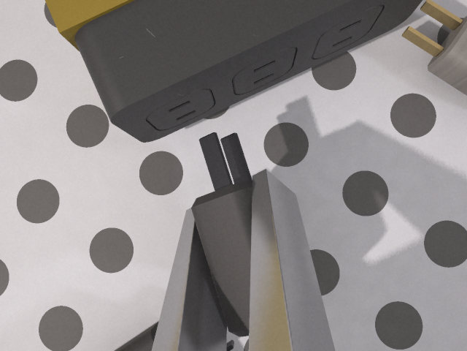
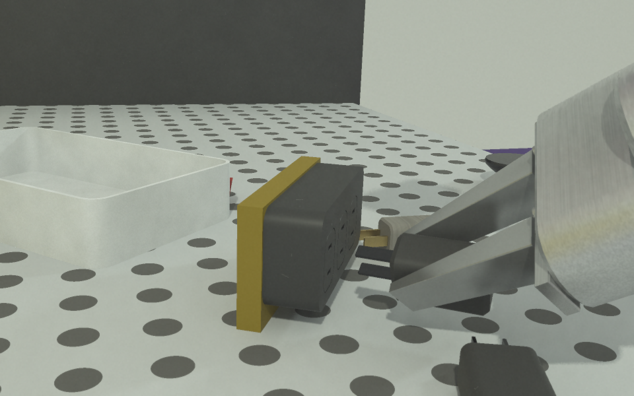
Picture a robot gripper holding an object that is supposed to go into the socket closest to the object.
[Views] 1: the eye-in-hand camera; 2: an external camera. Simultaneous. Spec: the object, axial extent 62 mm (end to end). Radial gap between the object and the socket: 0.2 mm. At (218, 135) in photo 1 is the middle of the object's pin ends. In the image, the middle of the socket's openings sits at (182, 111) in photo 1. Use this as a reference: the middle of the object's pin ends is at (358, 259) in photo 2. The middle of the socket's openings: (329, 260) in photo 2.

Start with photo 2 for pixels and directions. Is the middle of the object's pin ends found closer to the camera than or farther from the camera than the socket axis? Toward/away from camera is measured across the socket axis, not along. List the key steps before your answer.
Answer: Photo 2: leading end at (358, 259), socket at (329, 260)
Photo 1: leading end at (218, 135), socket at (182, 111)
Let g be the gap along the axis, d the offset away from photo 2's camera, and s the offset downward in photo 2
s ≈ -1.8 mm
In photo 2 it looks 13.5 mm out along the axis: 0.98 g + 0.19 d = 13.5
In photo 1 it looks 7.4 mm across the axis (right is positive): 0.95 d - 0.32 s = 7.4
Solving: g = 12.4 mm, d = 7.2 mm
Answer: Farther
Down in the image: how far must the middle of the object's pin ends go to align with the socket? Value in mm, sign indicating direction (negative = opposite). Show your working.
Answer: Leading end at (358, 259), socket at (329, 260)
Gap along the axis ≈ 12.4 mm
Pushed straight in, it lands at (332, 256)
Its miss has a component of 3.9 px up in the image
Scale that way ≈ 2.13 px/mm
Offset = 3.9 / 2.13 = 1.8 mm
Answer: 1.8
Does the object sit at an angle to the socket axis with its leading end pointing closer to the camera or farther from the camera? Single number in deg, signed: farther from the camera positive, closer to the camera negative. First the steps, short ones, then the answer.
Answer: If it were straight, the object would be seen about 82° from end-on
It's seen about 75° from end-on
Its back end leans 82 - 75 = 7° closer to the camera, so its leading end points farther from the camera
Answer: 7
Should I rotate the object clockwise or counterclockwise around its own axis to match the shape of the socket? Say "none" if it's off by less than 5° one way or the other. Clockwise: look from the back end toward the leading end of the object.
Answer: Clockwise
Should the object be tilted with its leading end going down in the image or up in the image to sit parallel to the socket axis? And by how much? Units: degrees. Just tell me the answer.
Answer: 2° down
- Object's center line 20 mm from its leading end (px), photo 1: (236, 192)
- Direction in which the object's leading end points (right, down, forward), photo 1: [-0.30, -0.95, 0.10]
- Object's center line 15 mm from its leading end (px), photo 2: (389, 264)
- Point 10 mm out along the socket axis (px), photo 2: (350, 262)
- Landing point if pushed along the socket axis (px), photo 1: (202, 102)
